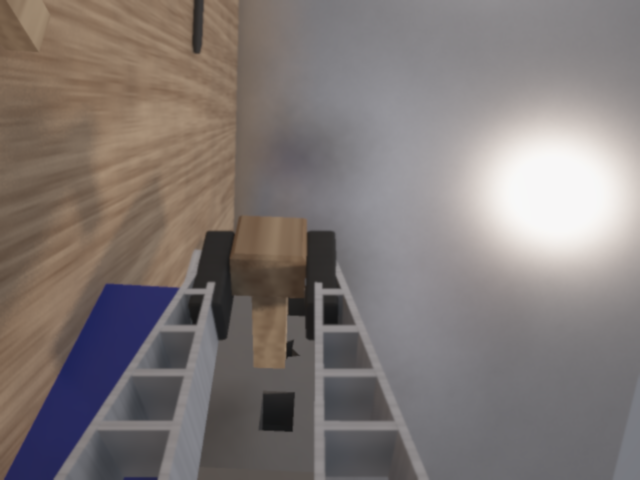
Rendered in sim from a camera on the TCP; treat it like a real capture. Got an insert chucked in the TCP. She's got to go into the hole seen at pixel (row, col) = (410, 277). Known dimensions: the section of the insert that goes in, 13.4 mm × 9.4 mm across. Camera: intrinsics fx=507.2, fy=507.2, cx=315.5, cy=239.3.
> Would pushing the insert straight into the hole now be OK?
Not yet. Move the insert 2 mm right and 9 mm toward the camera. Then slide it straight in.

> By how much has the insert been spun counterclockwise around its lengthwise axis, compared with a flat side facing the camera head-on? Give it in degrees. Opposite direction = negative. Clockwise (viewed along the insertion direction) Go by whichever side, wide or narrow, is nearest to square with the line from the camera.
-4

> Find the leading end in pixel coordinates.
(270, 351)

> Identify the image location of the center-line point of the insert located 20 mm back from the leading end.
(270, 304)

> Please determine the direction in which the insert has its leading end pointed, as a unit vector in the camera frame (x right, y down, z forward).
[-0.05, 0.80, 0.59]

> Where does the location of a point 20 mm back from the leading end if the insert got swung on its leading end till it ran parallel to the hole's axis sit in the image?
(271, 304)

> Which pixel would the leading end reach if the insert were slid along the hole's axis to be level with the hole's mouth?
(270, 386)
